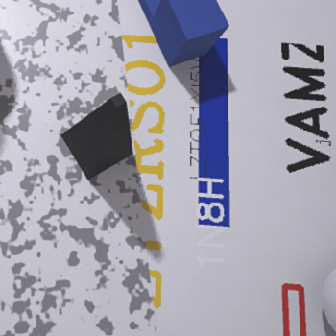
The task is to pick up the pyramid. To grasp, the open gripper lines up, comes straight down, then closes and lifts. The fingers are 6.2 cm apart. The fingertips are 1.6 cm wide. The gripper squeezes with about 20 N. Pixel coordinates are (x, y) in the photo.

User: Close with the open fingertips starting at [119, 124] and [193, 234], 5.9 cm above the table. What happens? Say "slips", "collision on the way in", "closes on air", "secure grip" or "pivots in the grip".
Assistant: collision on the way in
